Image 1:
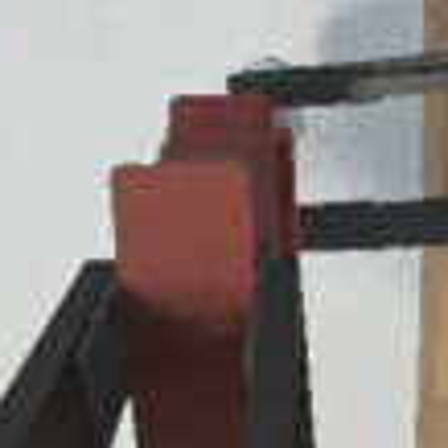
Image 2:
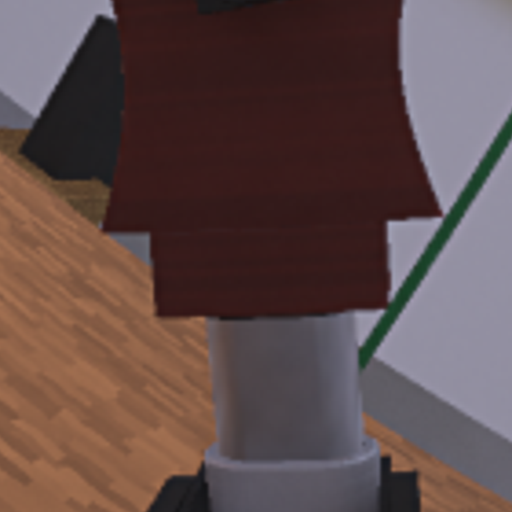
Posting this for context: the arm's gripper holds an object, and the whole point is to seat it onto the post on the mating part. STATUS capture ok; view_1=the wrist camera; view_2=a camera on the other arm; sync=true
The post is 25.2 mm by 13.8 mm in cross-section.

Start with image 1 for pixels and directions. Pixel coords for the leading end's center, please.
(235, 210)
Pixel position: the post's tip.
(235, 208)
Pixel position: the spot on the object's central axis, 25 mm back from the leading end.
(220, 252)
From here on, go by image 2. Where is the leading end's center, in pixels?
(279, 301)
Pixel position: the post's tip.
(279, 310)
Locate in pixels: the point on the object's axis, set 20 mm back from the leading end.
(271, 180)
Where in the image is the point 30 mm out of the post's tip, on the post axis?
(266, 130)
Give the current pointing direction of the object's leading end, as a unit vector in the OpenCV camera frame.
[0.07, 0.99, -0.08]
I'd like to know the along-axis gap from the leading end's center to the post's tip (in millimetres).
1.7
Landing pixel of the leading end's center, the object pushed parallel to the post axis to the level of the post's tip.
(280, 310)
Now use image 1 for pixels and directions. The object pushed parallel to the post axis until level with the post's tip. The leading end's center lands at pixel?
(236, 207)
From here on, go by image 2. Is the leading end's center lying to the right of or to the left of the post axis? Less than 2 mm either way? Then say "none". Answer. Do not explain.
none
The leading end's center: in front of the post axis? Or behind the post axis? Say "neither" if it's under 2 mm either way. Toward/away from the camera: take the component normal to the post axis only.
neither
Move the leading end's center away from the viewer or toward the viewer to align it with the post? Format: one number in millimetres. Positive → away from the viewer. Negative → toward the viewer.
0.3
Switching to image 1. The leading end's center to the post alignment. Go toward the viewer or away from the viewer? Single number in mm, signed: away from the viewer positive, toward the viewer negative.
0.3
